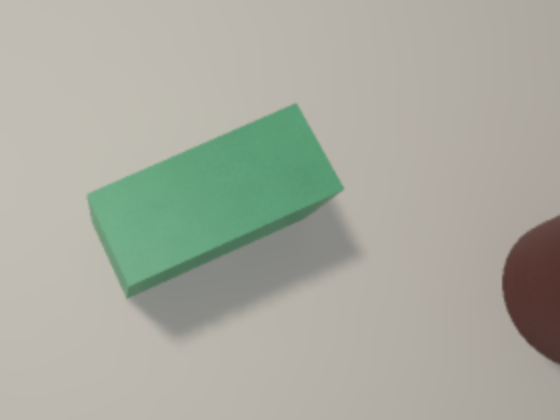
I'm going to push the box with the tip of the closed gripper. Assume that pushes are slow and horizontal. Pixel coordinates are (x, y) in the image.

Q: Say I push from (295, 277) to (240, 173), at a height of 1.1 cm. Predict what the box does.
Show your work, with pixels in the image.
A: In the image, it goes mostly up.
The center of mass is at (205, 207). Projected to the push's height, it's at (202, 213).
The push's line passes right of the center of mass.
Pushing up, right of the center of mass, turns it counterclockwise.
Answer: It slides, and turns counterclockwise by about 30° (seen from above).
